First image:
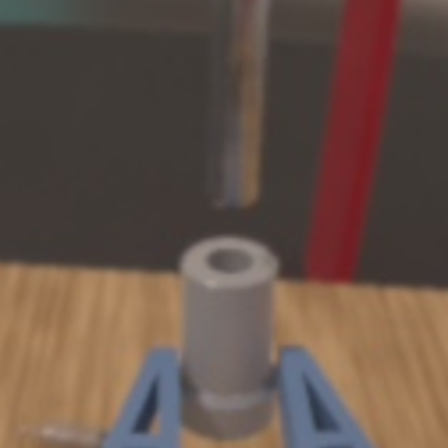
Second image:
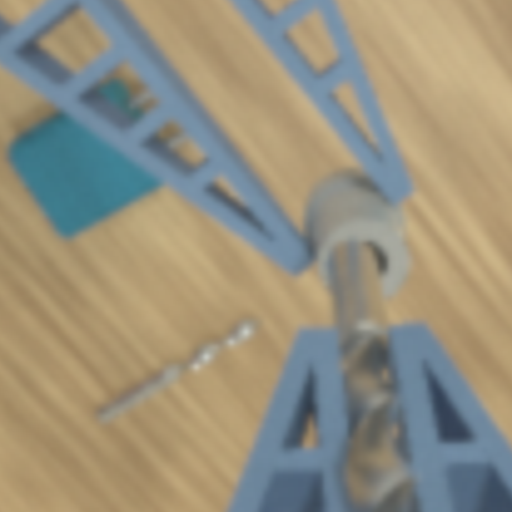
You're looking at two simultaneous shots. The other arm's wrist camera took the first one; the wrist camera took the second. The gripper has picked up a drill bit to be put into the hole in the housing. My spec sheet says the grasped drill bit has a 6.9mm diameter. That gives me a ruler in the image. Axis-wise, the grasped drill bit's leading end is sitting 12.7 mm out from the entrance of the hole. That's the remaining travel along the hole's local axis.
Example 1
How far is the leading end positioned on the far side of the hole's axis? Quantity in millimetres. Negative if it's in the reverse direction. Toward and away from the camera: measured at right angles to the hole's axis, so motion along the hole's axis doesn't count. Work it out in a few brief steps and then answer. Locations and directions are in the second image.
The second image: leading end at (351,261), hole at (363,263)
The first image: leading end at (231,198), hole at (229,260)
Let g be the gap along the axis, d the offset away from the second image's camera, and s the offset to the right in the second image
s ≈ -1.7 mm
In the second image it looks -0.7 mm out along the axis: 0.31 g + 0.95 d + 0.01 s = -0.7
In the first image it looks 8.4 mm out along the axis: 0.86 g + 0.48 d + 0.17 s = 8.4
Solving: g = 12.8 mm, d = -4.9 mm
Answer: -4.9
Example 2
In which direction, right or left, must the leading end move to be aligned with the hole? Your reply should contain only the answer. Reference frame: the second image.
Right
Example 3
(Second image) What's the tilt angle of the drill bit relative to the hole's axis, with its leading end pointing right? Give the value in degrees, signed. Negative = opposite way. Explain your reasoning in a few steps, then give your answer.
Leading end at (351,261)
50 mm back along its center line: (374,412)
If it were straight, that would be at (381,406)
The difference has a component of 8.7 px left
At about 9.86 px/mm, that's 8.7 / 9.86 = 0.9 mm
Its rear end leans asin(0.9 / 50) = 1° that way, so its leading end points right
Answer: 1
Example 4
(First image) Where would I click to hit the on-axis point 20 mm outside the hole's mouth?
(233,133)
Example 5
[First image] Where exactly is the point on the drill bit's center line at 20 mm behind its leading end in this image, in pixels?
(237,54)
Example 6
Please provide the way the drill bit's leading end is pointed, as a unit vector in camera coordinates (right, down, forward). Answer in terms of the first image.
[-0.01, 0.85, 0.53]
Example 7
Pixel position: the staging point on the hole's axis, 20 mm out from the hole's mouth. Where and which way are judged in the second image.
(374,307)
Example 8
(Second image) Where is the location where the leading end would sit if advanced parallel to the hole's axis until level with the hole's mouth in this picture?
(345,236)
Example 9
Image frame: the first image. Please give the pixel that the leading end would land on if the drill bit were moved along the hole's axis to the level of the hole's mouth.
(228,279)
